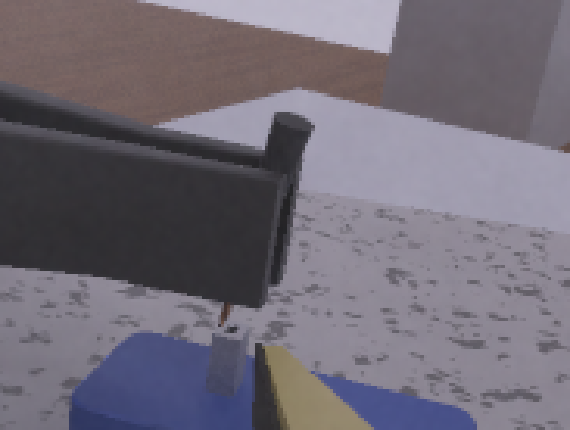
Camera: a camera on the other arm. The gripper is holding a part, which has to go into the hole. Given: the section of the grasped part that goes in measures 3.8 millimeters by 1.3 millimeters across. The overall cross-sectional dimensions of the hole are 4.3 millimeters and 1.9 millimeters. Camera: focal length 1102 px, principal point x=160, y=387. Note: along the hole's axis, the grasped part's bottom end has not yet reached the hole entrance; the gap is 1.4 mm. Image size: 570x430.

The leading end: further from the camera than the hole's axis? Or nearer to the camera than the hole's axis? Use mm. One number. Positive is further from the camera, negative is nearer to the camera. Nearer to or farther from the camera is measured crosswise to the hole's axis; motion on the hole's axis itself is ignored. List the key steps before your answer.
Leading end at x=221, y=325, hole at x=232, y=329
Gap along the axis ≈ 1.4 mm
Pushed straight in, it lands at x=220, y=332
Its miss has a component of 4.5 px nearer to the camera
Scale that way ≈ 2.14 px/mm
Offset = 4.5 / 2.14 = 2.1 mm
Answer: -2.1
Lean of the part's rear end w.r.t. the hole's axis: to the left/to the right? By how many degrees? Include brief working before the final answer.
Leading end at x=221, y=325
30 mm back along its center line: x=273, y=178
If it were straight, that would be at x=243, y=169
The difference has a component of 31.2 px to the right
At about 5.77 px/mm, that's 31.2 / 5.77 = 5.4 mm
Its rear end leans asin(5.4 / 30) = 10° that way, so its leading end points to the left
Answer: 10° right
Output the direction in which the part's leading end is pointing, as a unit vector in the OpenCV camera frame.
[-0.28, 0.82, 0.50]
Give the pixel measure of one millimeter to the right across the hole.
5.3
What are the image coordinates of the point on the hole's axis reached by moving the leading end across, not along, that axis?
x=233, y=322
